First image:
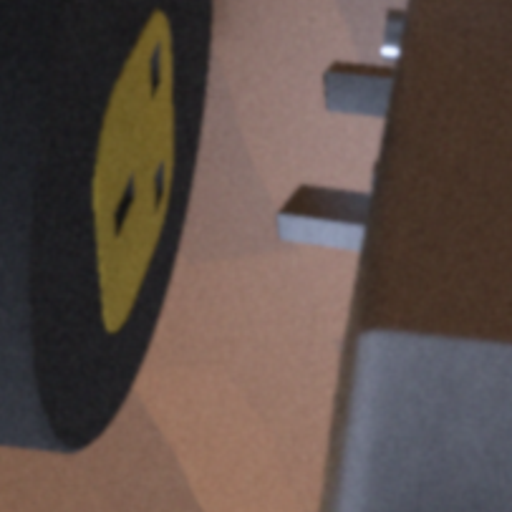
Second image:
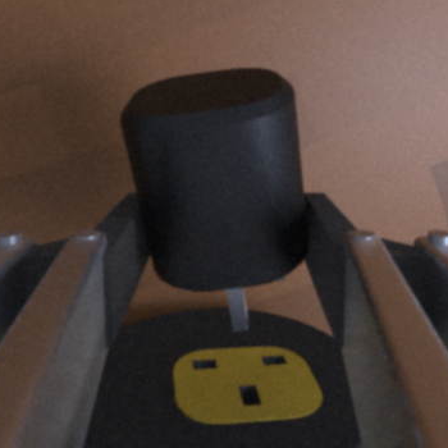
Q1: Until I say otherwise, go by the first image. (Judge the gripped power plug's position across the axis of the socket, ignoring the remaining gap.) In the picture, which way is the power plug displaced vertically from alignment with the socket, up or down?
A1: Up

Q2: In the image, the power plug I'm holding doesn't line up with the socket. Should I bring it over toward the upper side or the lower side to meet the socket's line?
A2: lower

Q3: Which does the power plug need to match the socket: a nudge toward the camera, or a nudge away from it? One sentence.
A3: It needs a nudge away from the camera.

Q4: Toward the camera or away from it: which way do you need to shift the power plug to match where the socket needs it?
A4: Away

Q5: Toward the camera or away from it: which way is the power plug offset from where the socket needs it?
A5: Toward

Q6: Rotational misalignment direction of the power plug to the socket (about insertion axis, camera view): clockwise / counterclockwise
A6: clockwise

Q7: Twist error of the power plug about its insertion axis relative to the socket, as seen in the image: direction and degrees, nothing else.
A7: clockwise 9°

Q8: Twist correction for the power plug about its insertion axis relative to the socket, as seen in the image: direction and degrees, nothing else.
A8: counterclockwise 9°

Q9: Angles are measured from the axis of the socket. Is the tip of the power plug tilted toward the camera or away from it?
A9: away

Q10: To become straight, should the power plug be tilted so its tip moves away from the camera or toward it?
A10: It should be tilted so its tip moves toward the camera.
